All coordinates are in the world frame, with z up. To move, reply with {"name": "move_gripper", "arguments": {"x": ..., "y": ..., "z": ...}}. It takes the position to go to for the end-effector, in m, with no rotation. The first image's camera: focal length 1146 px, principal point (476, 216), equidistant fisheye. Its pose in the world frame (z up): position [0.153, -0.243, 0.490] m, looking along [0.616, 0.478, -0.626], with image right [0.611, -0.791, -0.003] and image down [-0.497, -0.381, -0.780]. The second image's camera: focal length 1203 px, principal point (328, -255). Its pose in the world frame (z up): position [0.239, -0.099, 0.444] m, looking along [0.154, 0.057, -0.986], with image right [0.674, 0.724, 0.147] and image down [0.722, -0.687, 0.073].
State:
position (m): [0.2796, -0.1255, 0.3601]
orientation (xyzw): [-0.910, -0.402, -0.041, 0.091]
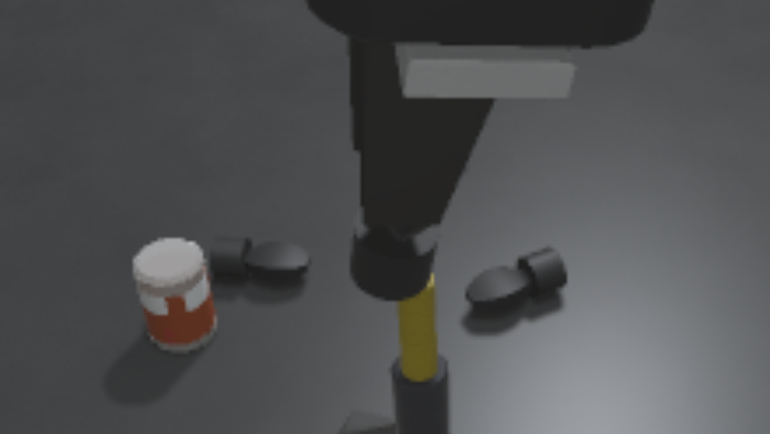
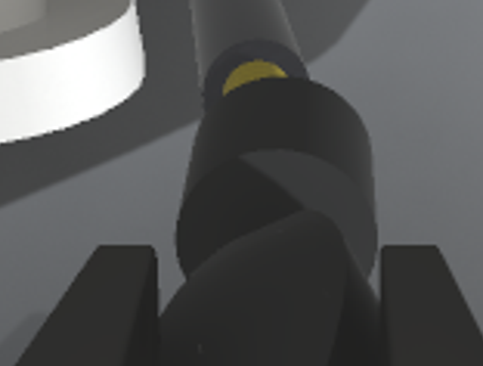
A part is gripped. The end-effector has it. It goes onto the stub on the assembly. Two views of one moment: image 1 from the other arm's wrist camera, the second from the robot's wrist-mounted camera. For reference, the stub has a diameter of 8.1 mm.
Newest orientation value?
[-0.910, -0.402, -0.041, 0.091]
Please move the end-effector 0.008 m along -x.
{"name": "move_gripper", "arguments": {"x": 0.2716, "y": -0.1255, "z": 0.3601}}
